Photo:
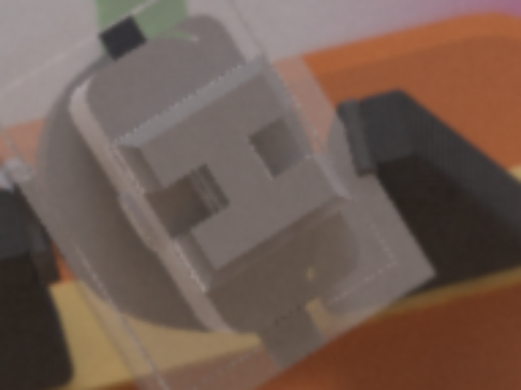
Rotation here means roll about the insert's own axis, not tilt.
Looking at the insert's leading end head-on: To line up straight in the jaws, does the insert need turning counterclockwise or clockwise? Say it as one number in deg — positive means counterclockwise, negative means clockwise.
-17
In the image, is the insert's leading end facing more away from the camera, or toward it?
toward
